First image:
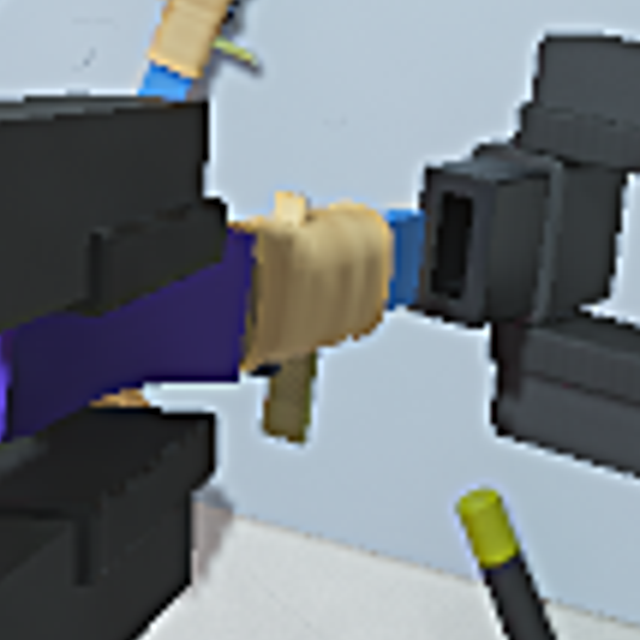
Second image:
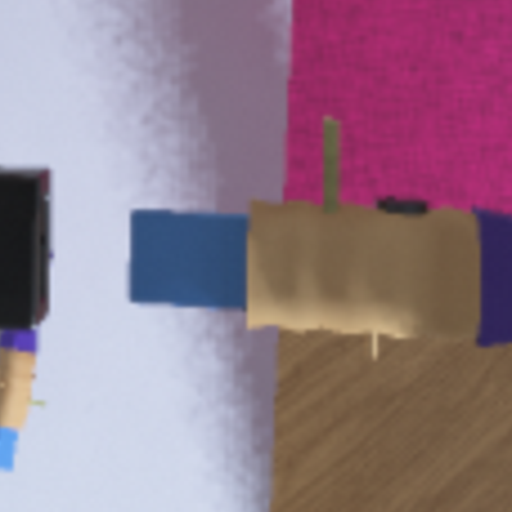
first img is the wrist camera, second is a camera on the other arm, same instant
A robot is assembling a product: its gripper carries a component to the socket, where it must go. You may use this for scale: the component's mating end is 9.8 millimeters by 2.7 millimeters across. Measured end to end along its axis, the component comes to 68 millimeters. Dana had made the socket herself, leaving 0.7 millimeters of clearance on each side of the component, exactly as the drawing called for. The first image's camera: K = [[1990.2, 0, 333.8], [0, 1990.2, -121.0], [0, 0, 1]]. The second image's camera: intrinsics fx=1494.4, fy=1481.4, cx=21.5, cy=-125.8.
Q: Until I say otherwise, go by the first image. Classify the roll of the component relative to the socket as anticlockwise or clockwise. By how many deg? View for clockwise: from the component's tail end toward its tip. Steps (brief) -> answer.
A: Across its tip, its midline runs from (404, 299) to (416, 212)
Matched to the socket, that would run from (404, 299) to (416, 212)
So it's rolled about 0°
So: 0 deg

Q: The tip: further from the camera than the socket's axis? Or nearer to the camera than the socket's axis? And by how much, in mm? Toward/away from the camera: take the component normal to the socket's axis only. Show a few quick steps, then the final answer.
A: The first image: tip at (410, 255), socket at (449, 247)
The second image: tip at (130, 255), socket at (44, 247)
Let g be the gap along the axis, d the offset away from the first image's camera, and s the offset downward in the first image
s ≈ -0.1 mm
In the first image it looks 4.3 mm out along the axis: 0.49 g + 0.87 d = 4.3
In the second image it looks 9.3 mm out along the axis: 0.99 g + 0.13 d - 0.08 s = 9.3
Solving: g = 9.4 mm, d = -0.4 mm
So: Nearer, 0.4 mm
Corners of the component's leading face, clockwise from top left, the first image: (405, 209), (426, 214), (415, 301), (394, 296)
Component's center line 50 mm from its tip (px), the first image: (122, 323)
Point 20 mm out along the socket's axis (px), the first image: (356, 269)
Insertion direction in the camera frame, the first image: [0.53, 0.04, 0.85]
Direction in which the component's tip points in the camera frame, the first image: [0.52, 0.05, 0.85]
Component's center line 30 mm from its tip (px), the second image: (415, 271)
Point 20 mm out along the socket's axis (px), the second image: (228, 257)
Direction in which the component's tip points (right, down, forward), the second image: [-0.98, -0.01, 0.18]
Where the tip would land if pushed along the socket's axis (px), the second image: (44, 250)
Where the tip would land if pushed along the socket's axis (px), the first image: (452, 245)
